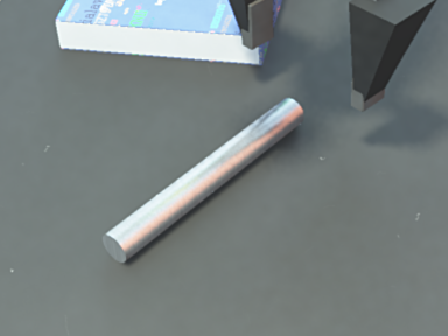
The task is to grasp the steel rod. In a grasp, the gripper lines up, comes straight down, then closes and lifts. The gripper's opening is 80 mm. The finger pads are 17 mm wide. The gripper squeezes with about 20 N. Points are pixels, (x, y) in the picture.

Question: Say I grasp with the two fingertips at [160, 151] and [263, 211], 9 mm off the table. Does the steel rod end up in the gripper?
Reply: Yes
